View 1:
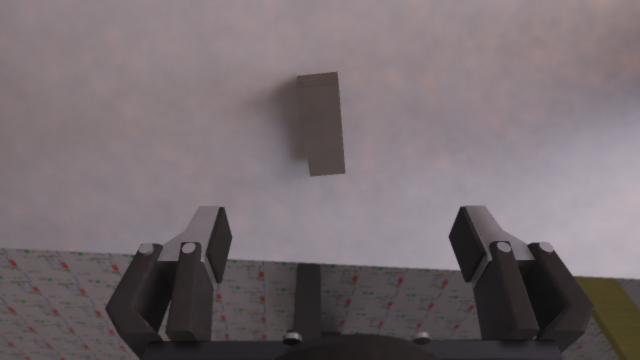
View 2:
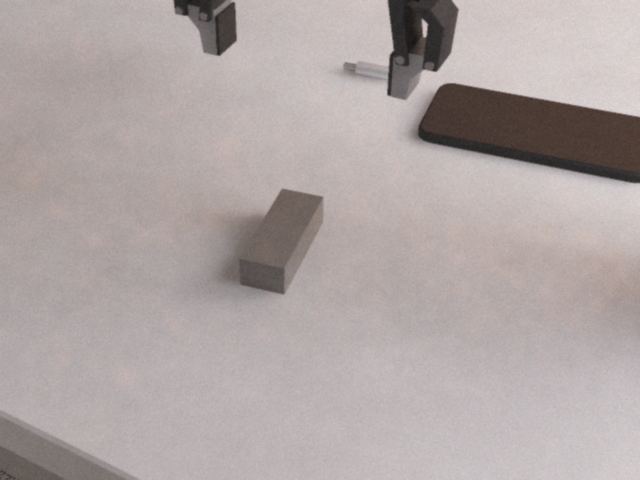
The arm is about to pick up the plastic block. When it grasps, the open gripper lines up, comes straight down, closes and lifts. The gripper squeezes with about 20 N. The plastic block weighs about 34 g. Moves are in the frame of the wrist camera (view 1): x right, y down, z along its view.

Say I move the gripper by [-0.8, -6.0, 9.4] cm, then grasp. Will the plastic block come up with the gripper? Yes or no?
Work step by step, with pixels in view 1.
Open fingertips: [253, 121] and [389, 121]
Their height above the table: 0.5 cm
Way in: clear.
The fingers overlap it by 1.5 cm from their tips.
Width at the pads: 2.8 cm
Once gripped, the pads press on it head-on.
Weight: about 34 g
Center of mass: [322, 127], 0.2 cm horizontally from the middle of where it's gripped
The pads can hold that.
Answer: Yes
